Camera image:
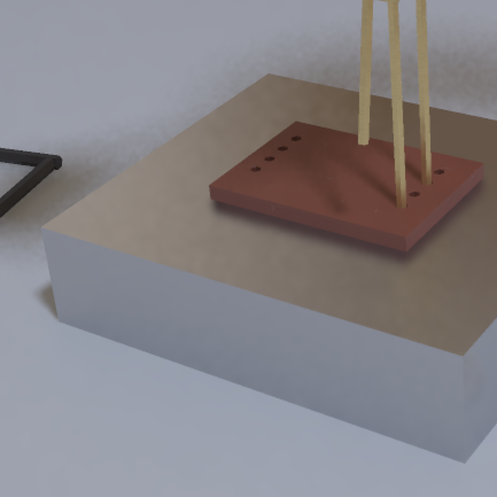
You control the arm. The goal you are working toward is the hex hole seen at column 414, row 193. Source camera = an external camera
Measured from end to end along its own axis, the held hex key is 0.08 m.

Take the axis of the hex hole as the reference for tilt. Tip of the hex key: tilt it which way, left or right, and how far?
4.6° to the right
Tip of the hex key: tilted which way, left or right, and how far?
4.6° to the left
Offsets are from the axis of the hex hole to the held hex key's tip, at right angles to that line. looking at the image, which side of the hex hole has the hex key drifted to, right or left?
left
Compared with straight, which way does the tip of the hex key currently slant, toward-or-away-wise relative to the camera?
Toward the camera
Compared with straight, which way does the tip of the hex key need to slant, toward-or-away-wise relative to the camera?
Away from the camera
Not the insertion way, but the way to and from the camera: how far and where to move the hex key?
26.0 mm farther from the camera
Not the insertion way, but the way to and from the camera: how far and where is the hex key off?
26.0 mm too close to the camera
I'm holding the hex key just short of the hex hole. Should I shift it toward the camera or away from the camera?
I should shift it away from the camera.
